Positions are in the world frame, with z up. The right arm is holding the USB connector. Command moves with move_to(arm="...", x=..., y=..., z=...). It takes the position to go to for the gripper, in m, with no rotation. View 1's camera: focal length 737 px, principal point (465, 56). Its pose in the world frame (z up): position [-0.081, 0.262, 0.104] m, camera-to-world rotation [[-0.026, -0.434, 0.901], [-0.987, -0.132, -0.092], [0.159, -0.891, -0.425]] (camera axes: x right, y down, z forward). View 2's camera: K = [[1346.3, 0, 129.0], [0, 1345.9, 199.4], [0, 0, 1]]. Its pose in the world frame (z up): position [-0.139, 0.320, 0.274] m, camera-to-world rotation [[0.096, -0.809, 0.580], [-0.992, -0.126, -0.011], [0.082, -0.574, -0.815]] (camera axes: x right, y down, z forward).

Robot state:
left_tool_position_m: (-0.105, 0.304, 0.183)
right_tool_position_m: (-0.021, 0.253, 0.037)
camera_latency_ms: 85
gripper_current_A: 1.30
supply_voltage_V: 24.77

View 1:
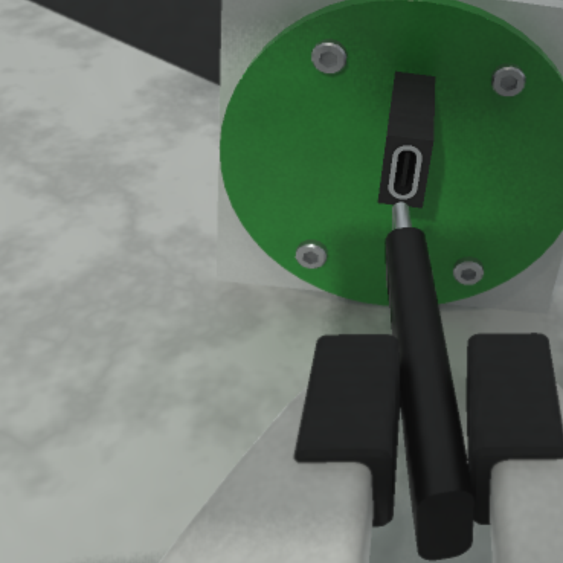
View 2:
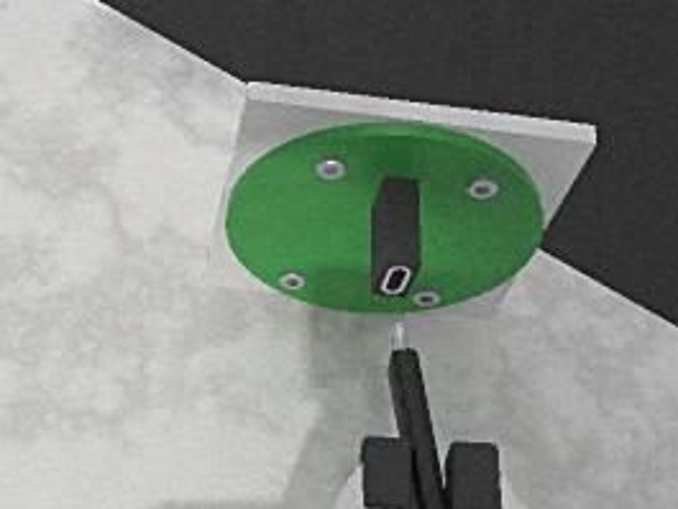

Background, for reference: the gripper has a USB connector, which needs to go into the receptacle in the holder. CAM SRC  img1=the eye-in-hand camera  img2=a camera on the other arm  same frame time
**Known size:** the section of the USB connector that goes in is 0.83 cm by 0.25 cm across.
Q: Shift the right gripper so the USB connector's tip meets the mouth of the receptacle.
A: move_to(arm="right", x=-0.009, y=0.253, z=0.038)
